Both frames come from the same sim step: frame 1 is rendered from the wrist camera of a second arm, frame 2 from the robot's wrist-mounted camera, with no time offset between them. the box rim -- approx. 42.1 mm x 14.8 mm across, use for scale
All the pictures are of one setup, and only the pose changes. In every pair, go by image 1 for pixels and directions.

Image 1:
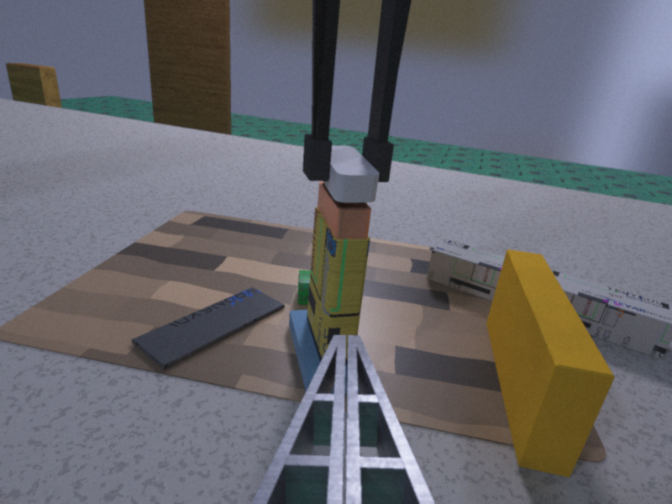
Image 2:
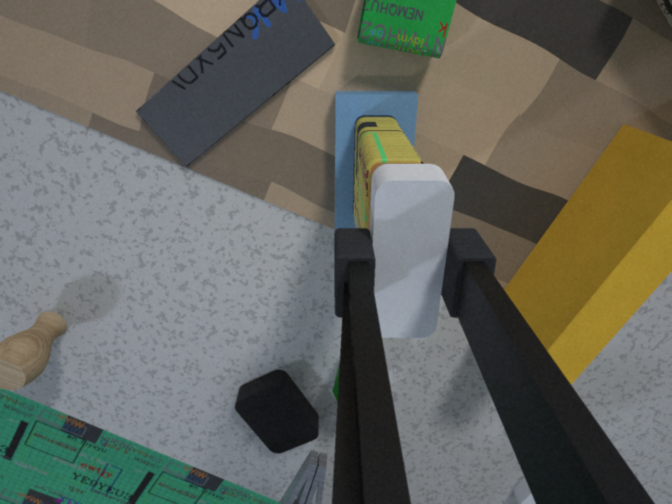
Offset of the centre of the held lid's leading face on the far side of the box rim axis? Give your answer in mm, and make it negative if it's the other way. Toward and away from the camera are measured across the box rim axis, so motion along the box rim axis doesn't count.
3
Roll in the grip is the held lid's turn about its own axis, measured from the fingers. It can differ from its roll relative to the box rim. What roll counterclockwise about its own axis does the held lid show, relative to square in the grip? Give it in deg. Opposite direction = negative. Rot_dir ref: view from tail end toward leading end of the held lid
0
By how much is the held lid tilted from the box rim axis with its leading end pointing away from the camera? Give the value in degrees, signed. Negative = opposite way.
3
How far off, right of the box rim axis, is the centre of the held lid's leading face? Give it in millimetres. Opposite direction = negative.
0
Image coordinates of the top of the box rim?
(343, 194)
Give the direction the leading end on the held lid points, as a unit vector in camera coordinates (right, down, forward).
[-0.09, 0.88, 0.46]

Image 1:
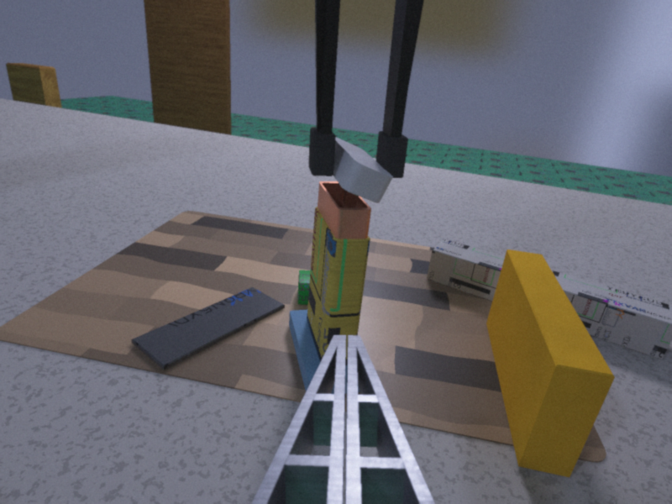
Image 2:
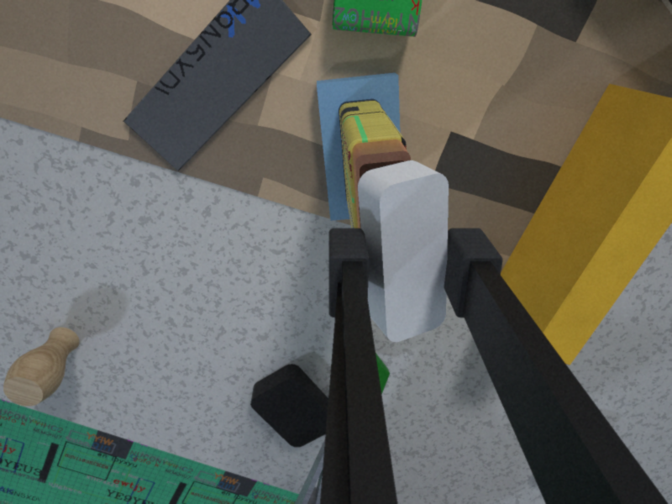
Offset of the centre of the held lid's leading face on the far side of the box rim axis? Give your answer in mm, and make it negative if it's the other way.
-2
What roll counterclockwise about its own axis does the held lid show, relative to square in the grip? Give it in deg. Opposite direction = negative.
6
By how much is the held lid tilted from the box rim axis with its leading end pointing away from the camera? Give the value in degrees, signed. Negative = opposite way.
-4
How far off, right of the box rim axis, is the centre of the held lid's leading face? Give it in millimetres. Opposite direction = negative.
1
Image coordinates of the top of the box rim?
(343, 194)
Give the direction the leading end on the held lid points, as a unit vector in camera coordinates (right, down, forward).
[-0.43, 0.84, 0.34]

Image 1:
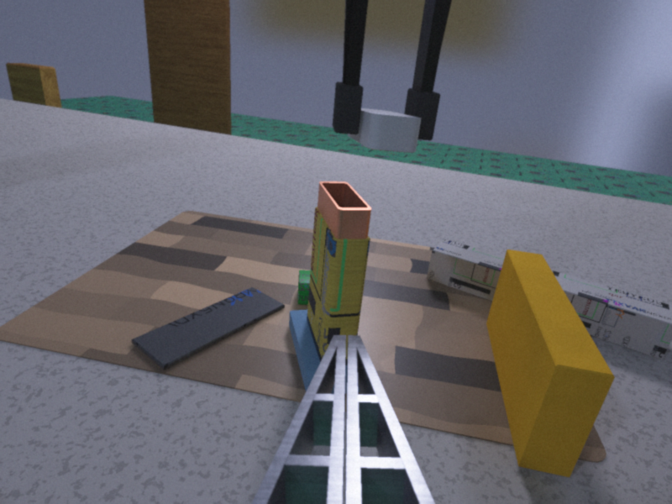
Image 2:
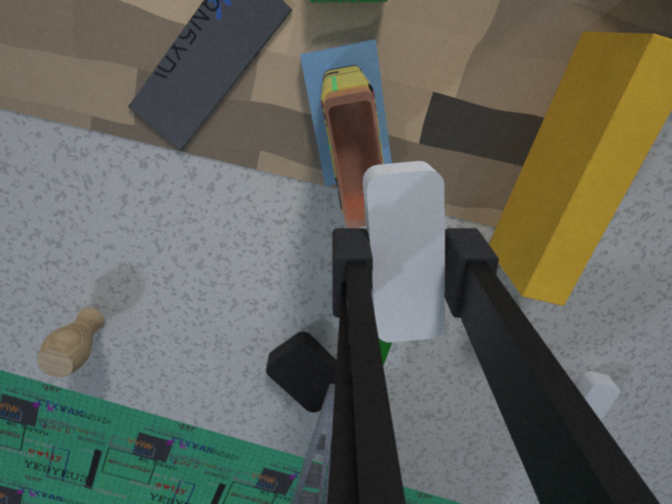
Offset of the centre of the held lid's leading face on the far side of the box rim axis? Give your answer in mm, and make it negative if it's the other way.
-14
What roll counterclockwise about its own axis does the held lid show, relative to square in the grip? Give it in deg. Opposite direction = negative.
5
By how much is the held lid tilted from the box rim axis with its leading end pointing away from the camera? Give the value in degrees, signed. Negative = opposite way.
-4
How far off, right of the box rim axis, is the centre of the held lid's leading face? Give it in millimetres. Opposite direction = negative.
12
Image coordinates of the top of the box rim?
(343, 194)
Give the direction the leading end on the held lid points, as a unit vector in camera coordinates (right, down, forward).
[-0.10, 0.93, 0.35]

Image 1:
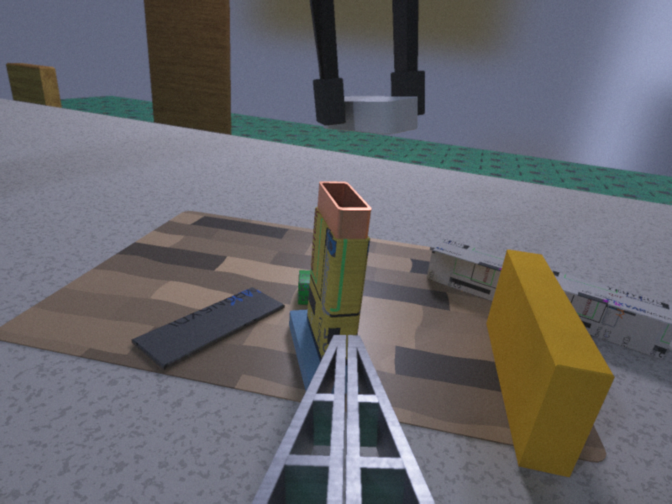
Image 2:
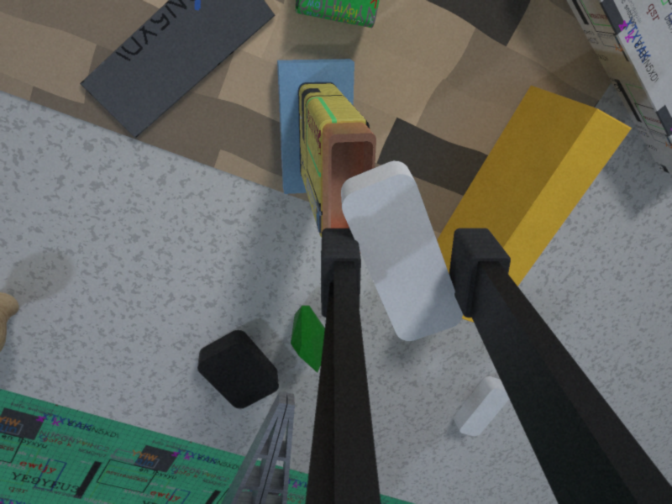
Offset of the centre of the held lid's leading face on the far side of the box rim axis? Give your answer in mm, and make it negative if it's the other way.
1
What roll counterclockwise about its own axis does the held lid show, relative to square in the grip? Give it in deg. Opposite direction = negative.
23
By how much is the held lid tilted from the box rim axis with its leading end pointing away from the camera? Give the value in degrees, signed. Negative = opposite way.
-1
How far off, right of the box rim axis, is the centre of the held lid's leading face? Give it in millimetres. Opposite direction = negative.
8
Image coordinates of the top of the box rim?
(343, 194)
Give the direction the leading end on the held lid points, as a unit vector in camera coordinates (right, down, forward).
[0.08, 0.92, 0.39]

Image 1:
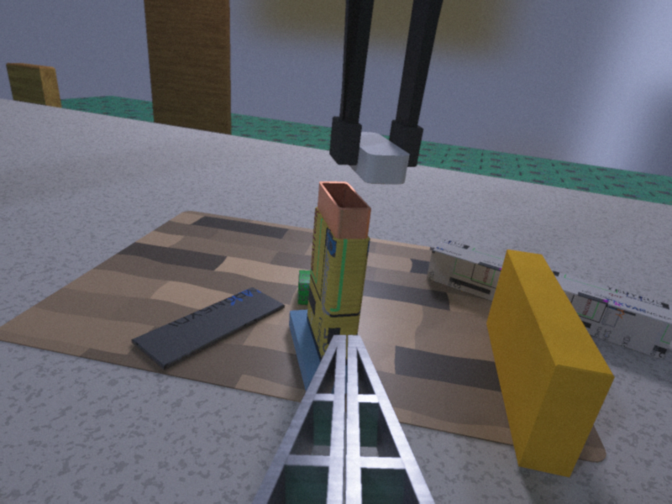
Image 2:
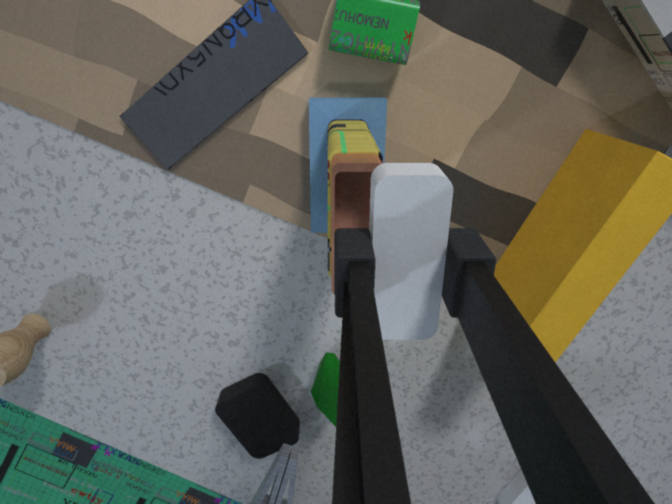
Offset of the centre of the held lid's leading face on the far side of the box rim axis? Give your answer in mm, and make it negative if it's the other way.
5
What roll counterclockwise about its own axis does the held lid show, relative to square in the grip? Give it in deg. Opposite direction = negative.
0
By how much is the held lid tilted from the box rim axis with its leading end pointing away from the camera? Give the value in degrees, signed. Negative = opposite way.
1
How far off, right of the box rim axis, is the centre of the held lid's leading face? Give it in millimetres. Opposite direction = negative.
11
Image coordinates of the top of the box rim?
(343, 194)
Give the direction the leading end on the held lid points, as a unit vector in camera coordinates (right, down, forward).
[-0.09, 0.89, 0.44]

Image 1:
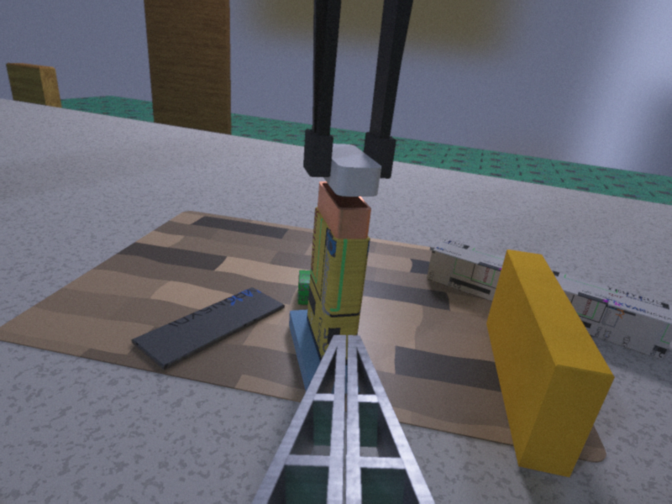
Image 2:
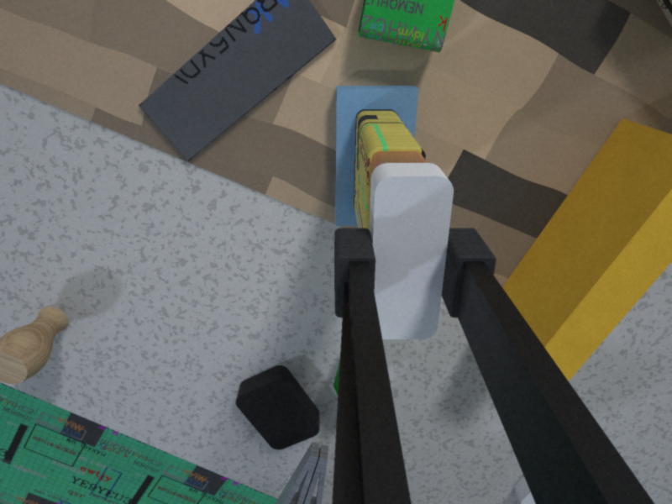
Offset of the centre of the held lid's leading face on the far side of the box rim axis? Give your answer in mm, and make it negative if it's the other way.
0
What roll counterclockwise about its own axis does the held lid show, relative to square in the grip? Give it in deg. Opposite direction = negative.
0
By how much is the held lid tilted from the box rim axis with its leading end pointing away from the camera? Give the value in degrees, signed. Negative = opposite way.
0
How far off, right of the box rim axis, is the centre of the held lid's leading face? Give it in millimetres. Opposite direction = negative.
0
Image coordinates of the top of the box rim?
(343, 194)
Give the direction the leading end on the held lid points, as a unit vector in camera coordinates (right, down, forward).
[-0.09, 0.91, 0.42]
